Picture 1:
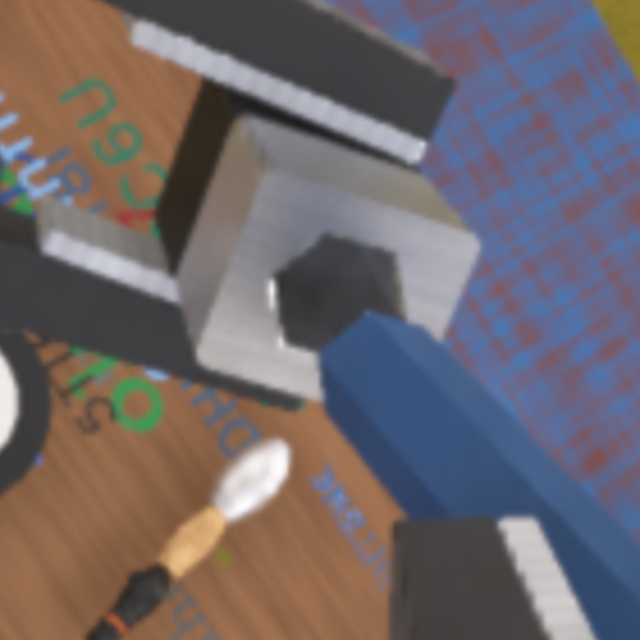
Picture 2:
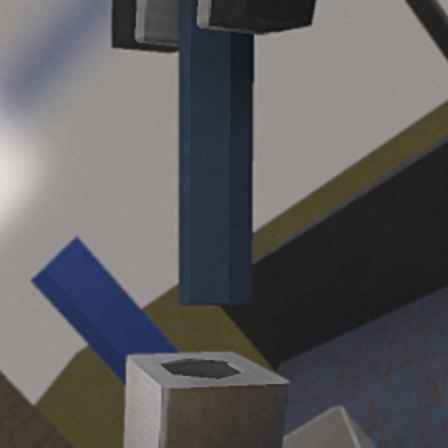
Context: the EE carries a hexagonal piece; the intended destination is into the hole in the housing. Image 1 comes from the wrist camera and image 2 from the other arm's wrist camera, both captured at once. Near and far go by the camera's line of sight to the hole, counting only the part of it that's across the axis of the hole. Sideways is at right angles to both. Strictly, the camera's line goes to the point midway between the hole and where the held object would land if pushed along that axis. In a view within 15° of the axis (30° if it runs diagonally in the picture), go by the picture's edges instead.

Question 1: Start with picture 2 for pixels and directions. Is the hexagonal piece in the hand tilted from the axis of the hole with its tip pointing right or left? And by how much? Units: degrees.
Right, 4°
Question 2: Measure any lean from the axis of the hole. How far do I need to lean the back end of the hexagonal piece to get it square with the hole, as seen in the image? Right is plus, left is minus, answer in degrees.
4°
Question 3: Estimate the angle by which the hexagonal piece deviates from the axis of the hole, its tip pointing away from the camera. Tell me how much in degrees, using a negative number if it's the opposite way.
-11
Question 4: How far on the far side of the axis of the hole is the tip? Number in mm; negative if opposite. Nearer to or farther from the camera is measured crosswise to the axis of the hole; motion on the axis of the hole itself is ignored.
2.7
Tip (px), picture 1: [373, 369]
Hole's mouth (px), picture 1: [338, 300]
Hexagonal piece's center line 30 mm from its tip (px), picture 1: [541, 559]
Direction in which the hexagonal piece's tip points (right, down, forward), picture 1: [-0.33, -0.42, 0.84]
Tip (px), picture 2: [214, 304]
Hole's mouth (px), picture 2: [201, 367]
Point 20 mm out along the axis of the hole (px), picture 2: [211, 230]
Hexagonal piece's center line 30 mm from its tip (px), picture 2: [215, 96]
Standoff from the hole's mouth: 9.3 mm
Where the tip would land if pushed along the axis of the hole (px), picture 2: [209, 364]
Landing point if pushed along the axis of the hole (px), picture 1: [351, 329]
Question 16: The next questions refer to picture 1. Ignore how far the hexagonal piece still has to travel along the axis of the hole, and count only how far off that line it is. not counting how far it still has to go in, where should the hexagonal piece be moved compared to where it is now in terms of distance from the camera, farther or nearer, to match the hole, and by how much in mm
nearer, 2.9 mm
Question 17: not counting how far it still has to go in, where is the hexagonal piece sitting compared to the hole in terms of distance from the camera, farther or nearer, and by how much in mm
farther, 2.9 mm
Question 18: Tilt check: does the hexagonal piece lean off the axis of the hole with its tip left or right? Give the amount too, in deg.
Left, 7°
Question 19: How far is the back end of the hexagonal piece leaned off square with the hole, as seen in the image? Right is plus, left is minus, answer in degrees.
7°
